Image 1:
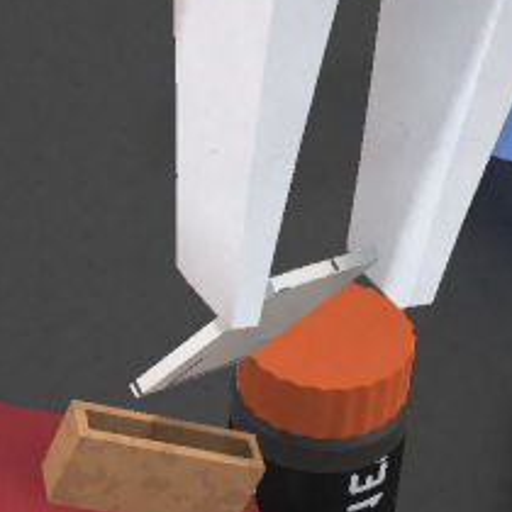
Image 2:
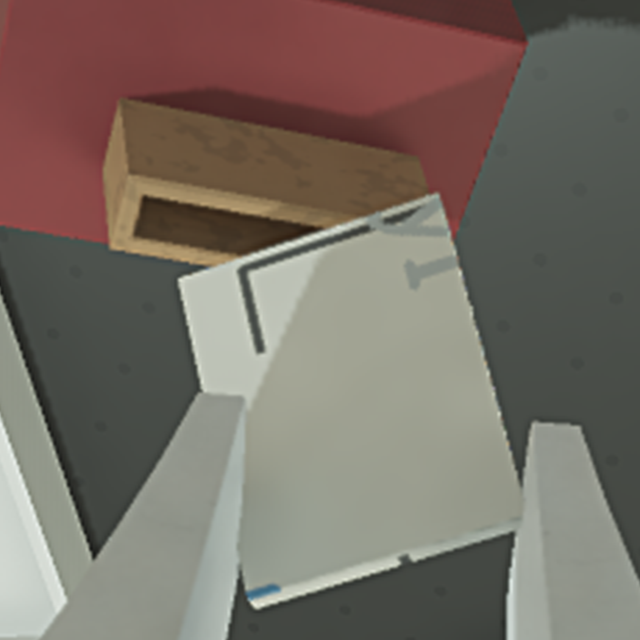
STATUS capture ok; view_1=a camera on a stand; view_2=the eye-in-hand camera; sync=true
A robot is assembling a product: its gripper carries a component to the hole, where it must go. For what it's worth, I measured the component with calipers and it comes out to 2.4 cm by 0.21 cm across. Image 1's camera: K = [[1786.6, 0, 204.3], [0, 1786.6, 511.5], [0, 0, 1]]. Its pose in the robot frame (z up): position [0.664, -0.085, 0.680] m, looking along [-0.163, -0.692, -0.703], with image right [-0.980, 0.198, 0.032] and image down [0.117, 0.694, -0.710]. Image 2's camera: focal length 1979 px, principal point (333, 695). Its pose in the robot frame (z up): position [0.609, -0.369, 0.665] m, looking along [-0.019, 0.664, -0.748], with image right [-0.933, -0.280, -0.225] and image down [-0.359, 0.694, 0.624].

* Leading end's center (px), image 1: (187, 372)
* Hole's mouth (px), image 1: (171, 433)
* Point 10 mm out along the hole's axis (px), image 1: (197, 382)
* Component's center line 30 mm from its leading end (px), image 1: (319, 274)
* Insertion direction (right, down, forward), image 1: [-0.39, 0.70, 0.59]
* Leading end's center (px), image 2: (309, 241)
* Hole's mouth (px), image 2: (277, 242)
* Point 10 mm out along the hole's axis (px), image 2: (290, 305)
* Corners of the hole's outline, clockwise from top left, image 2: (143, 196), (419, 246), (405, 286), (132, 238)
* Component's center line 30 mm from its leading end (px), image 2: (383, 542)
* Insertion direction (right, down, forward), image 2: [-0.13, -0.71, 0.69]
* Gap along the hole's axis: 7.6 mm
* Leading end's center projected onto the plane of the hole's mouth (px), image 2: (299, 194)
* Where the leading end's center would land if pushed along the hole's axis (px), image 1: (168, 410)

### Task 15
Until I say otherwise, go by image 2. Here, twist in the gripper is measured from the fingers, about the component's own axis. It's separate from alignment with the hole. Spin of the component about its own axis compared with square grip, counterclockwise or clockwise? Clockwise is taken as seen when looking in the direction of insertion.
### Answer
Counterclockwise

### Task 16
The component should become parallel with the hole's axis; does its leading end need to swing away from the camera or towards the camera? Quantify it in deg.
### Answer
Away, 23°

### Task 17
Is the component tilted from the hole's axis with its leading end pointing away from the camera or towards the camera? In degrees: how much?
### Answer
Towards, 23°

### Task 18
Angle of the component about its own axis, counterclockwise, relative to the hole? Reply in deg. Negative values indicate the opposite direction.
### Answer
34

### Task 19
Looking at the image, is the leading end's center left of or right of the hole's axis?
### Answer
Right

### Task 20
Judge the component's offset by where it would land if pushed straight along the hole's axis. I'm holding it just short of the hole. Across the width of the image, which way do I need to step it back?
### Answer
To the left.

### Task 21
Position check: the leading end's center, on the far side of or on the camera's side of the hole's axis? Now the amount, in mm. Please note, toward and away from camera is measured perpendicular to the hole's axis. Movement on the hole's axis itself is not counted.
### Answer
Camera's side, 4.5 mm

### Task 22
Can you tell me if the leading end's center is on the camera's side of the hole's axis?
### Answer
Yes

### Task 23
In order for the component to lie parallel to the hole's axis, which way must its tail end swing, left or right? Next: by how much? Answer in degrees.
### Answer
Left, 1°

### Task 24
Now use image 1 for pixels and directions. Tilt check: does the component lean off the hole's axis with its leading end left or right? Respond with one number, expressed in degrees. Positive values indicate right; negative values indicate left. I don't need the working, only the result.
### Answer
-19

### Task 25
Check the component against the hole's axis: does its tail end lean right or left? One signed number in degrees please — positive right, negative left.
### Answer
19

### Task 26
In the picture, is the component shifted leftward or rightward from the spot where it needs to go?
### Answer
It's shifted leftward.
